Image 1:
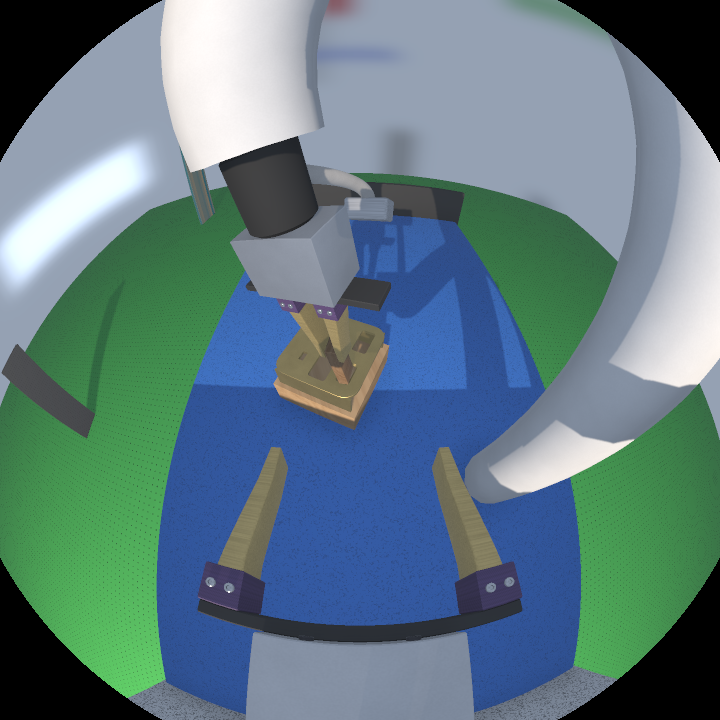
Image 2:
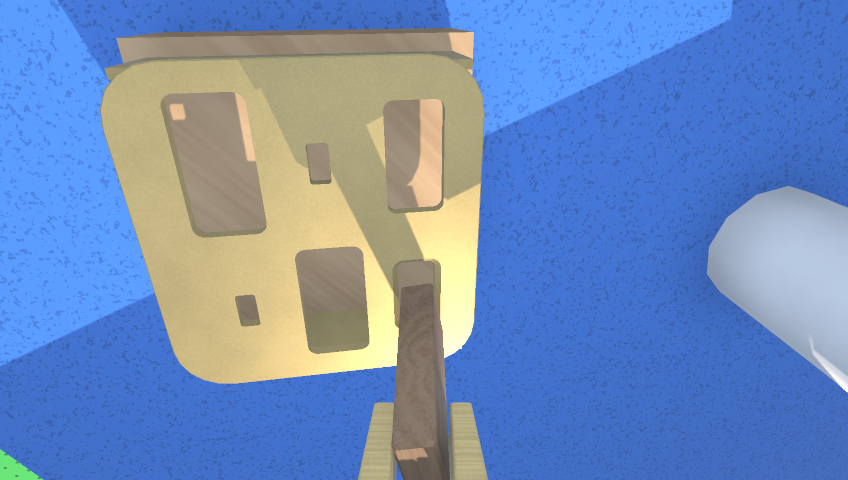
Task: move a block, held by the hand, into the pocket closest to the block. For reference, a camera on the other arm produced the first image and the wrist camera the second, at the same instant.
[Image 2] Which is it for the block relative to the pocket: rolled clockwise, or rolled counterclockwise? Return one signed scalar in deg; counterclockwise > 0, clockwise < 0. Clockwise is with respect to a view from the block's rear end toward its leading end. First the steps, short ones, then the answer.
Across its leading end, its midline runs from (410, 310) to (435, 307)
Matched to the pocket, that would run from (409, 308) to (435, 308)
So it's rolled about 10° counterclockwise
Final answer: 10
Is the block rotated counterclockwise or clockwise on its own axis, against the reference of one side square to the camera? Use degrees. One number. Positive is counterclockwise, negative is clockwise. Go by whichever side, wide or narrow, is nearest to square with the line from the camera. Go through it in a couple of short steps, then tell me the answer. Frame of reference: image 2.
Across its leading end, its midline runs from (410, 310) to (435, 307)
Square to the camera, that would run from (409, 308) to (435, 308)
So it's rolled about 10° counterclockwise
Final answer: 10
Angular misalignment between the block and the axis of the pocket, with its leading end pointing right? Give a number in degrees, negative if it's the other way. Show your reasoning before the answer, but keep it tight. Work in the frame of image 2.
Leading end at (422, 308)
50 mm back along its center line: (422, 432)
If it were straight, that would be at (450, 417)
The difference has a component of 31.1 px left
At about 3.71 px/mm, that's 31.1 / 3.71 = 8.4 mm
Its rear end leans asin(8.4 / 50) = 10° that way, so its leading end points right
Final answer: 10
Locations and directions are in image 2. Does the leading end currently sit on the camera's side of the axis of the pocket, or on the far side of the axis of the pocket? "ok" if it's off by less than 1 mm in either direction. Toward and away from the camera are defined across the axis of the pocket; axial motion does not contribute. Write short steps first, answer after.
Image 2: leading end at (422, 308), pocket at (417, 295)
Image 1: leading end at (346, 375), pocket at (346, 372)
Let g be the gap along the axis, d the offset away from image 2's camera, and s the offset to the right in image 2
s ≈ 0.7 mm
In image 2 it looks 5.2 mm out along the axis: 0.57 g + 0.82 d = 5.2
In image 1 it looks -2.9 mm out along the axis: 0.55 g - 0.8 d - 0.23 s = -2.9
Solving: g = 2.1 mm, d = 4.9 mm
Final answer: far side
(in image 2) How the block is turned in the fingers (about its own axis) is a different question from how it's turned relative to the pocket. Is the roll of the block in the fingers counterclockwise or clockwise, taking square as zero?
counterclockwise
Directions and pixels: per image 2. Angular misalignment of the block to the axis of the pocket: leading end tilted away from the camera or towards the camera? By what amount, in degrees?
towards, 5 deg
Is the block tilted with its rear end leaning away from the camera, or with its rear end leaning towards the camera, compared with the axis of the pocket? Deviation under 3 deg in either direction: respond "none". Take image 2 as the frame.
away
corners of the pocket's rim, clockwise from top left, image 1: (346, 362), (356, 366), (347, 383), (336, 379)
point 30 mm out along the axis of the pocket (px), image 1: (346, 356)
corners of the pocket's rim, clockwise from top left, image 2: (397, 265), (435, 262), (435, 322), (400, 326)
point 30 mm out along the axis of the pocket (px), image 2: (430, 349)
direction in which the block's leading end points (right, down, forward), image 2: [0.00, -0.54, 0.84]
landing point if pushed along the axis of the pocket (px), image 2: (421, 305)
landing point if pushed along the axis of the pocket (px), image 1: (346, 376)
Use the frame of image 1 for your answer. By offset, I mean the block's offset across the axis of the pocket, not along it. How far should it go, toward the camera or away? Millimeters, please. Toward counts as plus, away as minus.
-4.9 mm
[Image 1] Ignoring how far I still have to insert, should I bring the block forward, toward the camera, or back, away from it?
I should bring it back.
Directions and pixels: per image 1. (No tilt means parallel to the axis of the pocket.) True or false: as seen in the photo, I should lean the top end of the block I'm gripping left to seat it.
False
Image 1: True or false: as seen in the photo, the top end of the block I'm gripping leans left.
True
